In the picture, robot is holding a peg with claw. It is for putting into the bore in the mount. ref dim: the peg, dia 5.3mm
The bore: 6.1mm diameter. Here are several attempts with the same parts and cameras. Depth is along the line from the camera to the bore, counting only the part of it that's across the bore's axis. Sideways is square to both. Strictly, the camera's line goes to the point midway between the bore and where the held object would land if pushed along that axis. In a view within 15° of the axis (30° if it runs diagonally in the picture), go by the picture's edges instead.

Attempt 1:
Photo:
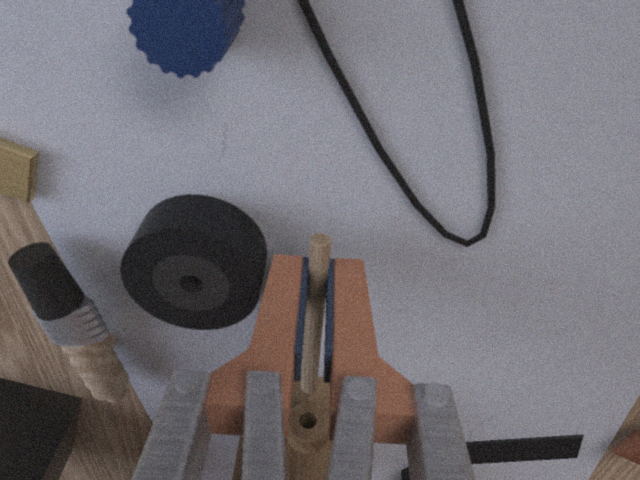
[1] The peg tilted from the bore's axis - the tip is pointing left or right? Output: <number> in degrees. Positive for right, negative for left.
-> -1

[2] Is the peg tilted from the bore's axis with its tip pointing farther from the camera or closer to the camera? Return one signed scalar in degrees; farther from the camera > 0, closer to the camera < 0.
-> 0
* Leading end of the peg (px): (308, 387)
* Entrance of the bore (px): (308, 420)
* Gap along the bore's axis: 11.3 mm

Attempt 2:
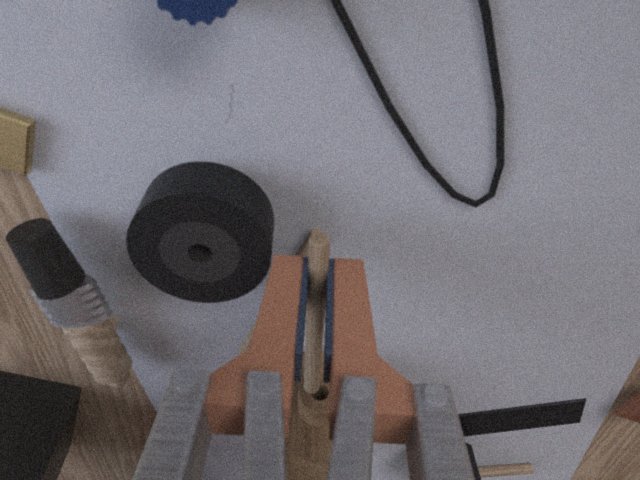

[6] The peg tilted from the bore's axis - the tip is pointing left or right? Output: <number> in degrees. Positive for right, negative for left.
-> 0

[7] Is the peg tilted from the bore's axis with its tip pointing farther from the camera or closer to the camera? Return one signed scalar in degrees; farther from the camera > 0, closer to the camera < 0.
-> 0
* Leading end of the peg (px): (311, 387)
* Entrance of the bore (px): (319, 392)
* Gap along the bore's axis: 2.1 mm

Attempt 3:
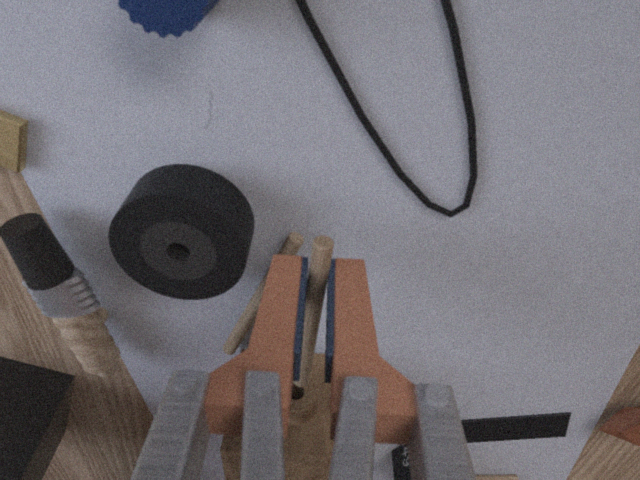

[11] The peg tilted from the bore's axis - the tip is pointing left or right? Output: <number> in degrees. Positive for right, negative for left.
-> -4

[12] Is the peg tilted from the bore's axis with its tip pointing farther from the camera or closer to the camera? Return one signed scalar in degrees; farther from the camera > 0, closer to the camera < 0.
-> 3
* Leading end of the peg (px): (301, 380)
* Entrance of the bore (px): (295, 391)
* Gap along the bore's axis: 5.9 mm

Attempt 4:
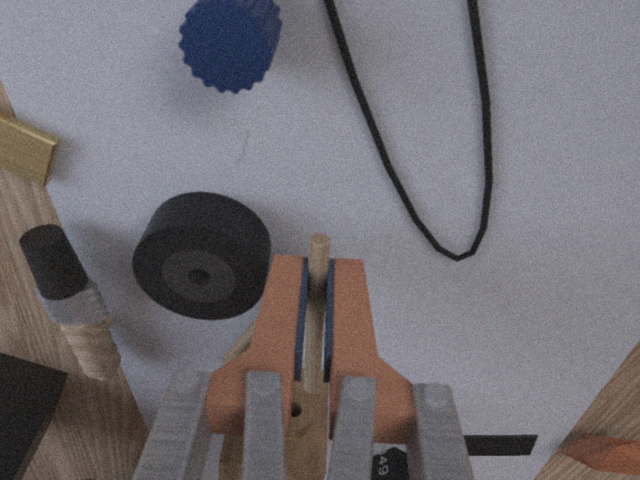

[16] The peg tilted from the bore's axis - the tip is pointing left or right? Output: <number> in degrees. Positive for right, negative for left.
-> 6

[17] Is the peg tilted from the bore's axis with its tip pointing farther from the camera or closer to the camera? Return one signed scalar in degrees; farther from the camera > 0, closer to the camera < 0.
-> -1
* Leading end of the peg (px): (311, 387)
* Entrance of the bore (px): (293, 409)
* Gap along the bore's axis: 18.7 mm

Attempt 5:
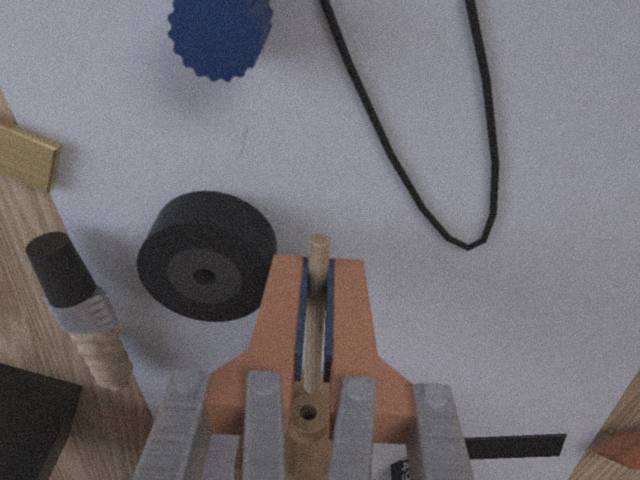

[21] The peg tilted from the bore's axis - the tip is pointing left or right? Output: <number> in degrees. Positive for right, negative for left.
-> 3
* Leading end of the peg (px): (311, 387)
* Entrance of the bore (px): (308, 412)
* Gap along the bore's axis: 14.7 mm

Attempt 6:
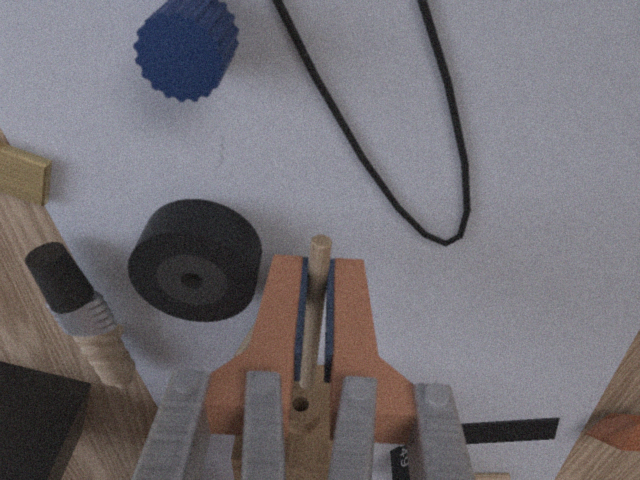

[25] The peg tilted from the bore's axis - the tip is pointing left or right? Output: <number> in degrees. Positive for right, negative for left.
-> -2

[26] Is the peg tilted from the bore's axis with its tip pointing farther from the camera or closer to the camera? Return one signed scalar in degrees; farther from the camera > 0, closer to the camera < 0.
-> 0
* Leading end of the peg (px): (306, 383)
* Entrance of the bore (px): (300, 404)
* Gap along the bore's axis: 19.7 mm

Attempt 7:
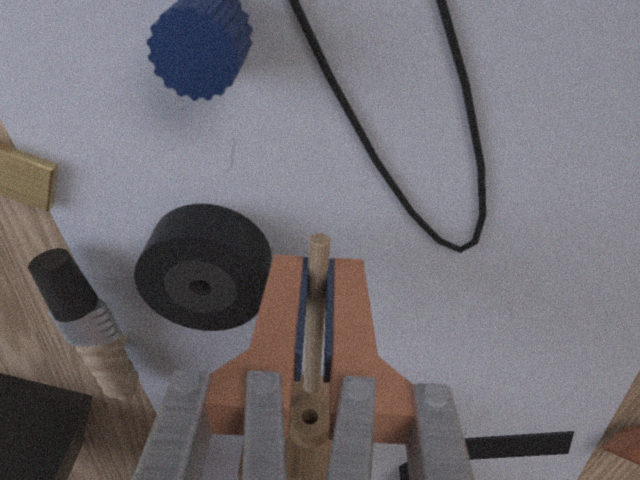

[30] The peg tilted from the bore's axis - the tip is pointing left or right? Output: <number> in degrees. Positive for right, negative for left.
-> 0

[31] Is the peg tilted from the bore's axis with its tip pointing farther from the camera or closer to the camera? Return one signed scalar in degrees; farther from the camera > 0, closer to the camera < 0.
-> 0
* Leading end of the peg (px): (311, 387)
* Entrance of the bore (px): (309, 416)
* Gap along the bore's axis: 18.0 mm

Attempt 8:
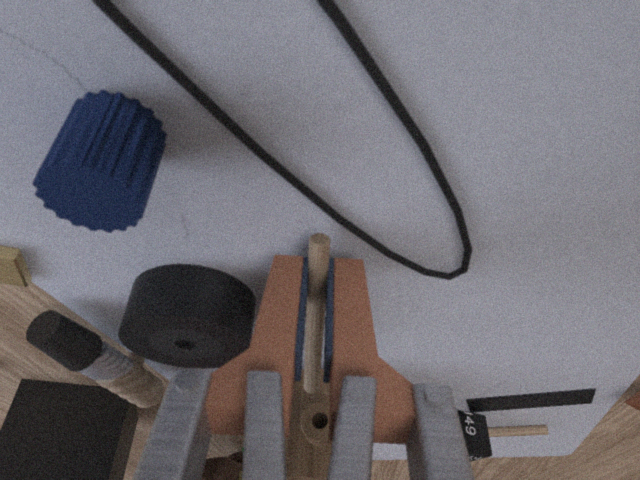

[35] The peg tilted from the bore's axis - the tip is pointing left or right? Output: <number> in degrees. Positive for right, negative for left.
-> -14

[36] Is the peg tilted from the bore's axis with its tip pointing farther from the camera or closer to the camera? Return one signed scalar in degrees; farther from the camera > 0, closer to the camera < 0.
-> -11
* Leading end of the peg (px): (311, 387)
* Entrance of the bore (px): (319, 420)
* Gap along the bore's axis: 27.6 mm
